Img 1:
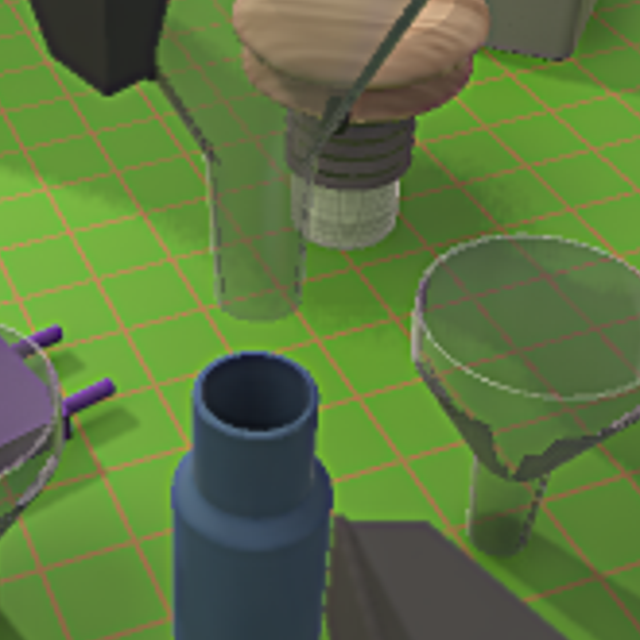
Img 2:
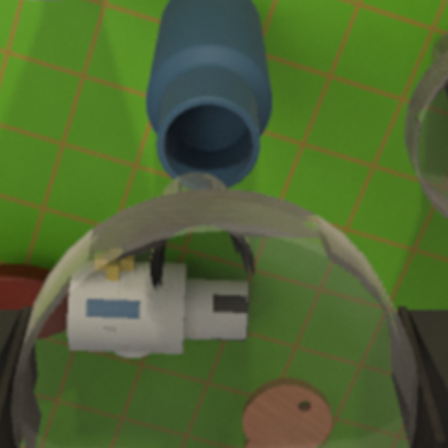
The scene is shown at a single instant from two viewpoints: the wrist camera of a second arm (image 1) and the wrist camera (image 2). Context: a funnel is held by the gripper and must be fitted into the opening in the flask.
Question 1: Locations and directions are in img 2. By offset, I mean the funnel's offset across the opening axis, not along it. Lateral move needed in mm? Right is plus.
1.8 mm

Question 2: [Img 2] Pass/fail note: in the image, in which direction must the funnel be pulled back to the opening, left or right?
Right

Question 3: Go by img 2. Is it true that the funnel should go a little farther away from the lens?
No

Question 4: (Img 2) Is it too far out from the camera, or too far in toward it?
Too far out from the camera, 1.8 mm.

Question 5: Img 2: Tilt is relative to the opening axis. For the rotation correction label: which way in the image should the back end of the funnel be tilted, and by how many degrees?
Left, 3.1°

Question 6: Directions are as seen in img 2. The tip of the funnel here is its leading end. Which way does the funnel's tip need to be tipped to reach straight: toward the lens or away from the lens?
Toward the lens, by 5.2°.

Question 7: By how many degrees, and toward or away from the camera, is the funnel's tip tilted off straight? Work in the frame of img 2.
5.2 degrees, away from the camera.
